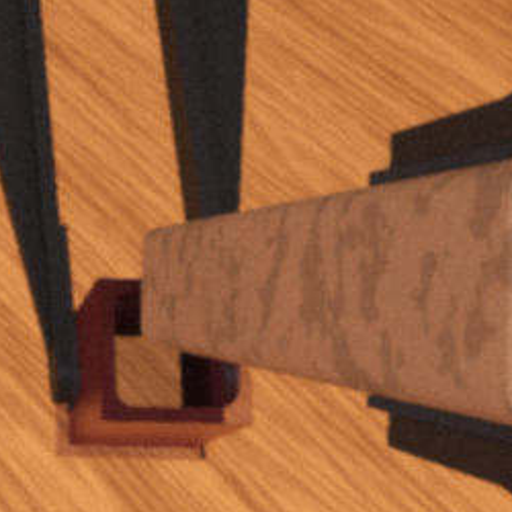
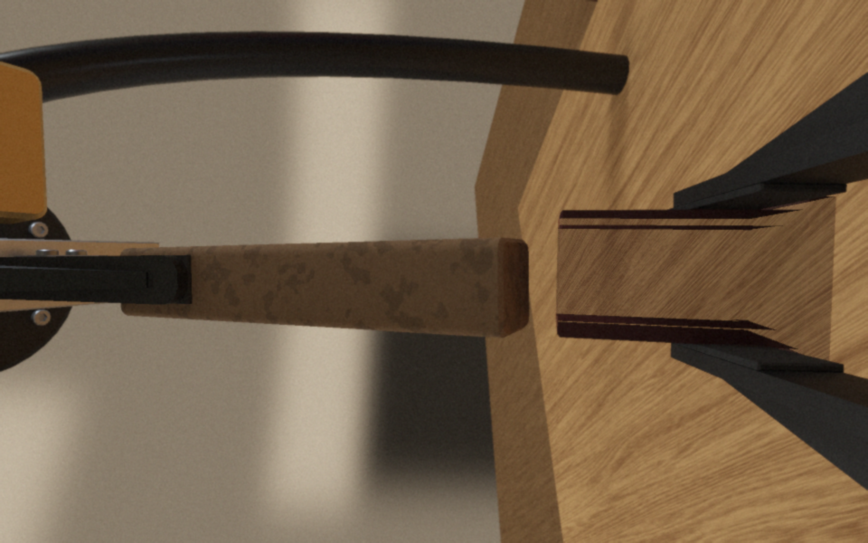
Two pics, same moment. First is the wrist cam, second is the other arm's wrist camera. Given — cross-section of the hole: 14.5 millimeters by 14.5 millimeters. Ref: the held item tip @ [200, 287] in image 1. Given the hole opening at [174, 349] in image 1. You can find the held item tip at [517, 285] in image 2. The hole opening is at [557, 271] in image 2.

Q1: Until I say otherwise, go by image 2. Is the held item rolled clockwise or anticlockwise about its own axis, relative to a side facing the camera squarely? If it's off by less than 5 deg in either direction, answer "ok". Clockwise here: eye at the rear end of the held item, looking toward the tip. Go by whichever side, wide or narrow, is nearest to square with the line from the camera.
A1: ok
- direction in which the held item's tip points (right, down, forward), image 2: [0.90, 0.00, -0.43]
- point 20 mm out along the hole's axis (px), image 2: [435, 268]
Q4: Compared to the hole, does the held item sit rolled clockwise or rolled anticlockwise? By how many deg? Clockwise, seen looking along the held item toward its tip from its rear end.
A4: 0 deg
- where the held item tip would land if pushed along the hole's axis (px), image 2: [557, 287]
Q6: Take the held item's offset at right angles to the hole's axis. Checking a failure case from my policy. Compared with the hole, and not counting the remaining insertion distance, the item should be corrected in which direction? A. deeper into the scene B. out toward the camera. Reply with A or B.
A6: A
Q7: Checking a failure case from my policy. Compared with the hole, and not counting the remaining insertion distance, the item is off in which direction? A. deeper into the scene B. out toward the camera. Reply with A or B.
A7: B
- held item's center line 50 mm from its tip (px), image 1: [377, 289]
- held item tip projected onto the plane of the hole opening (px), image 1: [189, 297]
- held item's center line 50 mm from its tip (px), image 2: [264, 282]
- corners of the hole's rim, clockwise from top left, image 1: [113, 291], [231, 293], [238, 408], [117, 405]
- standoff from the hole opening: 5.9 mm
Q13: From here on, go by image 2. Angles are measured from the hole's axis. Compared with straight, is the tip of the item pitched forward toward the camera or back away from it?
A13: The tip is pitched forward toward the camera.
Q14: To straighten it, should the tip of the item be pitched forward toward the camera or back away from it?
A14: The tip should be pitched back away from the camera.
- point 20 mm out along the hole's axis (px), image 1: [215, 316]
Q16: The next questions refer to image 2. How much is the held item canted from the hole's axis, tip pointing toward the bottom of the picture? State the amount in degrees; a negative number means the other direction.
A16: -1
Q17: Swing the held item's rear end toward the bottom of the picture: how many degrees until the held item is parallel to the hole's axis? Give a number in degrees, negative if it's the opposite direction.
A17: -1
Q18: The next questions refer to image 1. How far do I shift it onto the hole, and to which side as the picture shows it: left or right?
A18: 2.3 mm to the left
